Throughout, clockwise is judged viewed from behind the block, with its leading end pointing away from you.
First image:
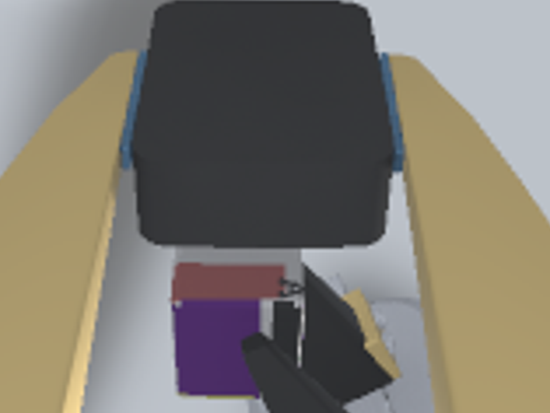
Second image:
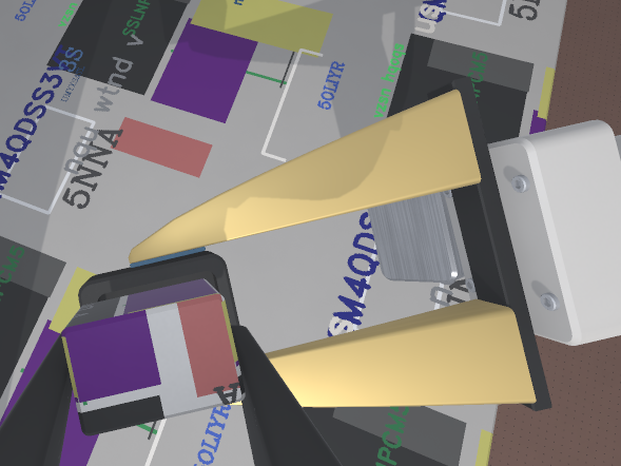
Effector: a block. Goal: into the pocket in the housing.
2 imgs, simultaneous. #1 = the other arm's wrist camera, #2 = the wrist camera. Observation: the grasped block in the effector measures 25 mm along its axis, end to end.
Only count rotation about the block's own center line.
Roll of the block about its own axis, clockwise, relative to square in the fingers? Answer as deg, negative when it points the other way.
-11
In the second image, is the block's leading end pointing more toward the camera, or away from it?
Away
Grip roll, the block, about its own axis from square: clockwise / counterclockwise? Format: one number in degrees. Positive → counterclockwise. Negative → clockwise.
11
